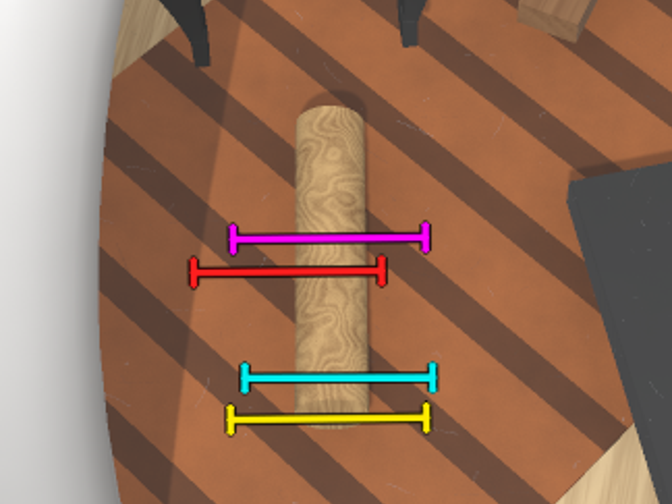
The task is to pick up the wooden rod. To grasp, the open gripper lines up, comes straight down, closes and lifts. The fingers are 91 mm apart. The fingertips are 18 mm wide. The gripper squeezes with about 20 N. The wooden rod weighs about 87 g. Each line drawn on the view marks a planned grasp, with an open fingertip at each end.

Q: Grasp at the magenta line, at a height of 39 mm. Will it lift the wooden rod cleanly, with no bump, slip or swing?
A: No
